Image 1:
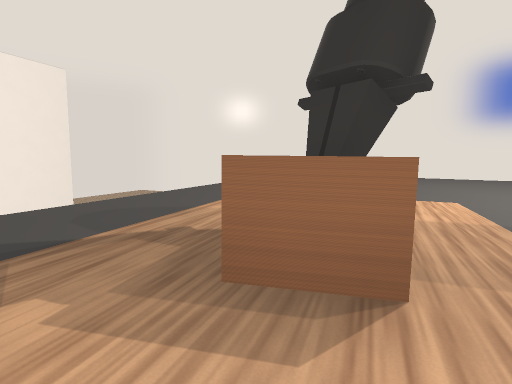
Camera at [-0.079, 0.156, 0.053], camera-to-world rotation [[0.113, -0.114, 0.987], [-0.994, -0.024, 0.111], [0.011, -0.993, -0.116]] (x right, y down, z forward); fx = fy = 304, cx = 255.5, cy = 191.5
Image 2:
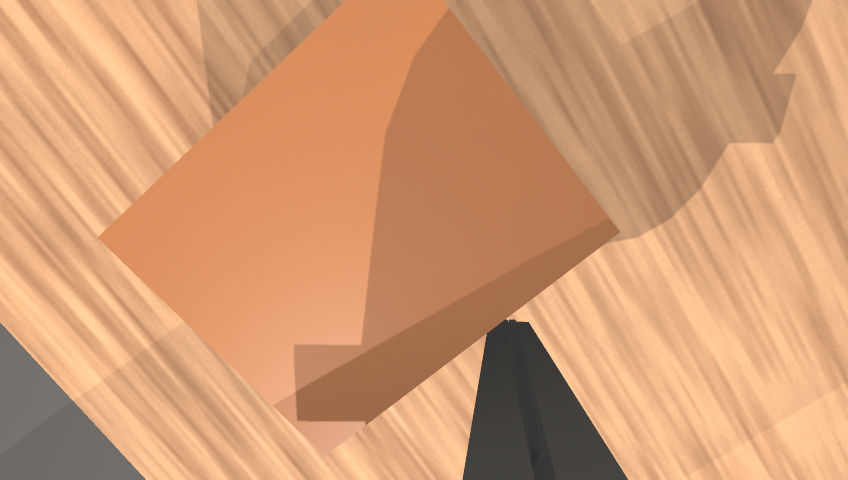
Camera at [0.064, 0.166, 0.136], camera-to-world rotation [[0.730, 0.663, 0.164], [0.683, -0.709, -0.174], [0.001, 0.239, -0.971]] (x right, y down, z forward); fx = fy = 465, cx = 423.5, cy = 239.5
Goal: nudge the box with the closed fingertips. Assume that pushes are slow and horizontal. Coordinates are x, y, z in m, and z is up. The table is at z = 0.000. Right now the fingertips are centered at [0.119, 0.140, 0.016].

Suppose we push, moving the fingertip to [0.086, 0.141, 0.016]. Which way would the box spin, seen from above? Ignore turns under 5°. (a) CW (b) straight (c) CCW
b
